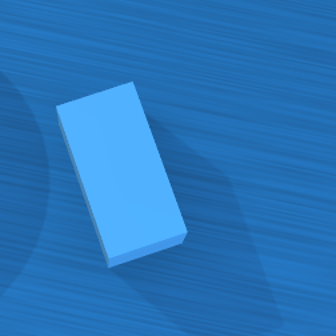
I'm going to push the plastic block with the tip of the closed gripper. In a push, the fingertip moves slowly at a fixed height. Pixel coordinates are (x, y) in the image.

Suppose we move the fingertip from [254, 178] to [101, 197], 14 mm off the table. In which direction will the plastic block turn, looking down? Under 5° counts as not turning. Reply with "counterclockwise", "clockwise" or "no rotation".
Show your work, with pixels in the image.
In the image, it goes mostly left.
The center of mass is at [120, 176].
The push's line passes below the center of mass.
Pushing left, below the center of mass, turns it clockwise.
Answer: clockwise
